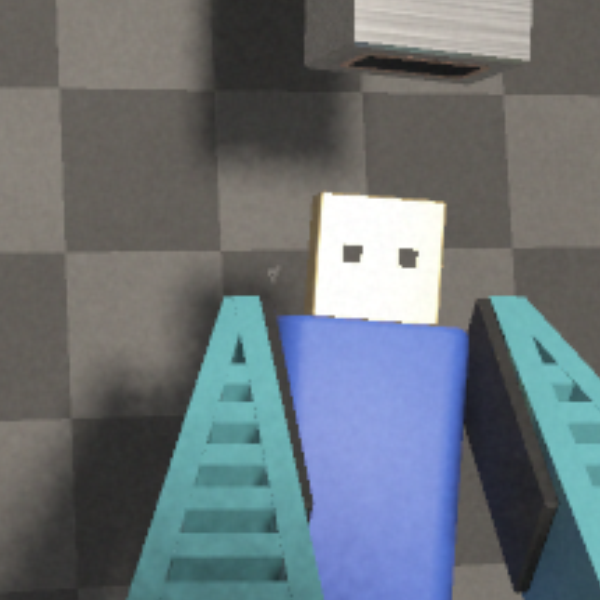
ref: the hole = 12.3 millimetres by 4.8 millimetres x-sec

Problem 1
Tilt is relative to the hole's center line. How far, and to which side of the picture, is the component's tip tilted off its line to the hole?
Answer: 3° to the right

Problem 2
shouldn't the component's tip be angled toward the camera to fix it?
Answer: no

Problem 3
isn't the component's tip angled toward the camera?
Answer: yes

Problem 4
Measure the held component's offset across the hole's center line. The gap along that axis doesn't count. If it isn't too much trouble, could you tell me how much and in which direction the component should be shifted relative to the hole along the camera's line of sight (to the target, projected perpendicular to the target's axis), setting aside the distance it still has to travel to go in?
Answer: 3.4 mm away from the camera

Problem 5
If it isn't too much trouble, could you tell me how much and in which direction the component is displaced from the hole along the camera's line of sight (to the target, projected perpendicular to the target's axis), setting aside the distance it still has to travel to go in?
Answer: 3.4 mm toward the camera

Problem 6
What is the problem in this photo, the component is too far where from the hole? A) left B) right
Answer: A

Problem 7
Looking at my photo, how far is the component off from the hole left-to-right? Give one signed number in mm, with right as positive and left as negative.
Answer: -3.2 mm

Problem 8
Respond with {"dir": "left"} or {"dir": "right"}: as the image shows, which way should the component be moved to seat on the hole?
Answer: {"dir": "right"}
